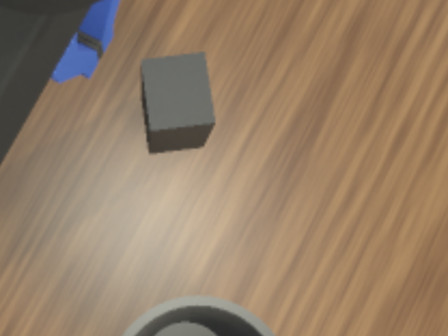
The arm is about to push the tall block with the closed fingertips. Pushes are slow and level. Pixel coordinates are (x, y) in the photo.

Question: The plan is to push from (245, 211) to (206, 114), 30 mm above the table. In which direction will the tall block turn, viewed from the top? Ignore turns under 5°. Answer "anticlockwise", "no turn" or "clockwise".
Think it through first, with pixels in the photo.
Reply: In the photo, it goes mostly up.
The center of mass is at (174, 106).
The push's line passes right of the center of mass.
Pushing up, right of the center of mass, turns it counterclockwise.
Answer: anticlockwise
